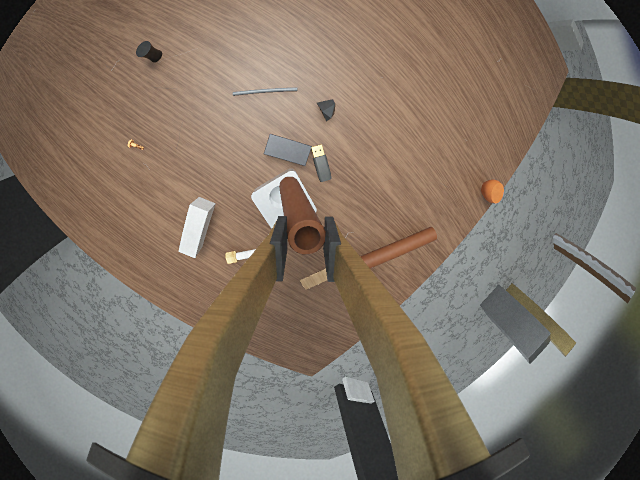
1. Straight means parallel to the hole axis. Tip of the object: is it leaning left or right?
Left.
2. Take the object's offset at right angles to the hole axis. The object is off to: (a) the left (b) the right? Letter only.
b
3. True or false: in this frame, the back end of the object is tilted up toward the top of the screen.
False
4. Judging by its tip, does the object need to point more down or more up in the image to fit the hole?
down
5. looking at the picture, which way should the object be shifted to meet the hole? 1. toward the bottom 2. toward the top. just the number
1
